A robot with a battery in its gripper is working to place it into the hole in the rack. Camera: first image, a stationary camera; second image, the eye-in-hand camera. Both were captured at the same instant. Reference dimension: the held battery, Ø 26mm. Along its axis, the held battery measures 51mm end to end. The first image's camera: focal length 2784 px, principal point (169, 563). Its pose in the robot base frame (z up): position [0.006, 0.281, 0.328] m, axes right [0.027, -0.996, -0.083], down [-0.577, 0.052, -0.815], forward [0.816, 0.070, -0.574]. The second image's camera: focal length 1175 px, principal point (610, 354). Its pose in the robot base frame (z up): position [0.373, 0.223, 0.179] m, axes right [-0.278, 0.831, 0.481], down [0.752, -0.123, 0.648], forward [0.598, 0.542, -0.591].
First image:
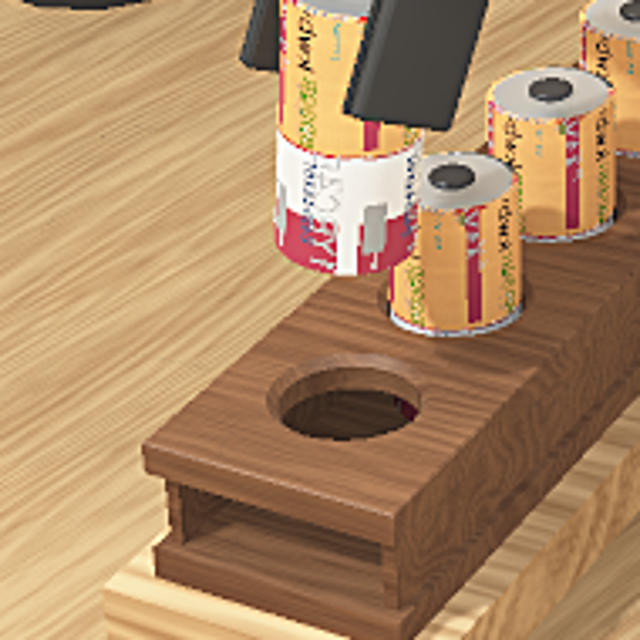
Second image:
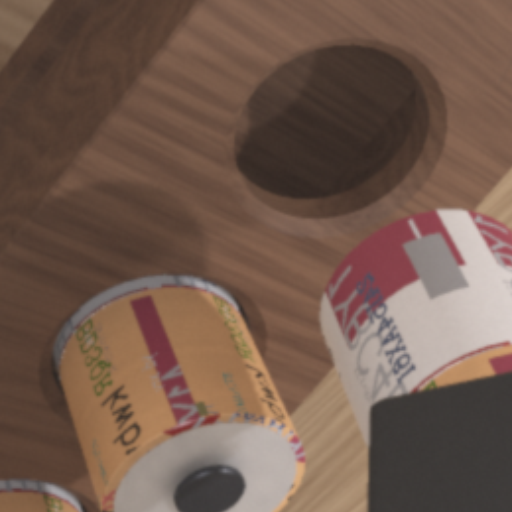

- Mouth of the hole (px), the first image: (348, 395)
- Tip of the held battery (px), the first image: (345, 240)
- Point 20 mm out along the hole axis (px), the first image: (343, 304)
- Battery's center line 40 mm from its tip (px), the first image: (355, 40)
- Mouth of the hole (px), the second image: (340, 143)
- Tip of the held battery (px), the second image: (428, 298)
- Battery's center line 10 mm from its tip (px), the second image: (455, 352)
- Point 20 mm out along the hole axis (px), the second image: (395, 230)
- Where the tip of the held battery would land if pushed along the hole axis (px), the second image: (333, 147)
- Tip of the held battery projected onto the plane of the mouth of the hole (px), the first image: (353, 393)
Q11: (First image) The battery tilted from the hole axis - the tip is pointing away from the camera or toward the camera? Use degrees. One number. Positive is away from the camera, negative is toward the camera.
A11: 1
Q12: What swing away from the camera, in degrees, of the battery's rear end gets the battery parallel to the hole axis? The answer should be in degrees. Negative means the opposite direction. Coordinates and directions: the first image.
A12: 1
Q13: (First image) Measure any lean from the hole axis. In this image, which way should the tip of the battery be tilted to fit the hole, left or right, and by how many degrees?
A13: Right, 5 degrees
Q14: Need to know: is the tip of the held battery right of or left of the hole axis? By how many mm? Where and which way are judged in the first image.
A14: Right, 0.9 mm
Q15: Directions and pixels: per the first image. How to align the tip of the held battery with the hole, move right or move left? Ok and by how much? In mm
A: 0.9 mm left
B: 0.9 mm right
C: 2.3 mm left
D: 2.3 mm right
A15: A
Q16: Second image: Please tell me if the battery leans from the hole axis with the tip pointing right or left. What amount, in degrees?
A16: Right, 4°
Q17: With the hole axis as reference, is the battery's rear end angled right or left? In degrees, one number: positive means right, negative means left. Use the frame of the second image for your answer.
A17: -4
